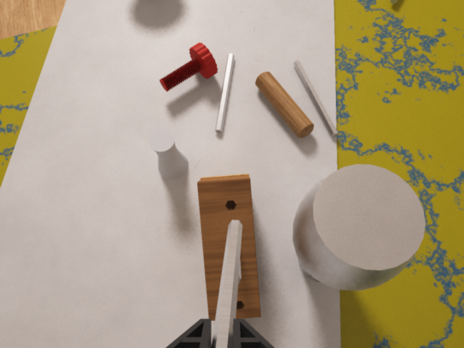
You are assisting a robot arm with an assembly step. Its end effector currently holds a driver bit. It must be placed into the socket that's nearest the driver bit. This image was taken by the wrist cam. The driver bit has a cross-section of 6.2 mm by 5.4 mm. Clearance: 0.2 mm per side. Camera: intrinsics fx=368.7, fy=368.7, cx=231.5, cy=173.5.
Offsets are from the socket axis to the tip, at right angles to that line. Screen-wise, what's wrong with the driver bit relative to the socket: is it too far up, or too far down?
It's too far down on the screen.

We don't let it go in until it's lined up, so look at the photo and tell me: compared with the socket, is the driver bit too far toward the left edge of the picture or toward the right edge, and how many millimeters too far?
Toward the right edge, 2.4 mm

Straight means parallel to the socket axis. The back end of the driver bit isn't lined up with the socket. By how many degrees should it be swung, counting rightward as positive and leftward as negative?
+3°

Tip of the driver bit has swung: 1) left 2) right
2

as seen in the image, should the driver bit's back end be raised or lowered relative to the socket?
it should be raised.
